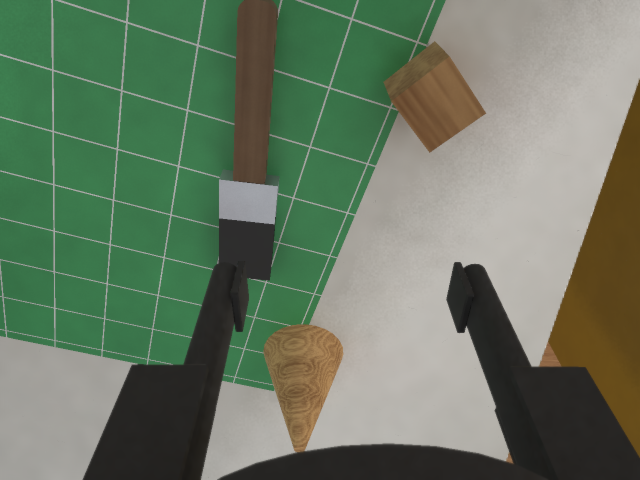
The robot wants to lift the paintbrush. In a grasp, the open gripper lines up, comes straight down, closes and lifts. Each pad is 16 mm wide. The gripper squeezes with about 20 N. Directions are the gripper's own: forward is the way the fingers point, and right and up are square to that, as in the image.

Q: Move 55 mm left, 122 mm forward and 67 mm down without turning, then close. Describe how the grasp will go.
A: It's held firmly, and lifts cleanly.

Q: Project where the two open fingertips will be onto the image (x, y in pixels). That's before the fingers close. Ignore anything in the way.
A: (193, 238) and (300, 239)

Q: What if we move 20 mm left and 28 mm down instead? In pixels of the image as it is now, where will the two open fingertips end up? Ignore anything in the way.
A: (198, 338) and (381, 339)

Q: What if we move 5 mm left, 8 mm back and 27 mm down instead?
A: (235, 353) and (427, 354)
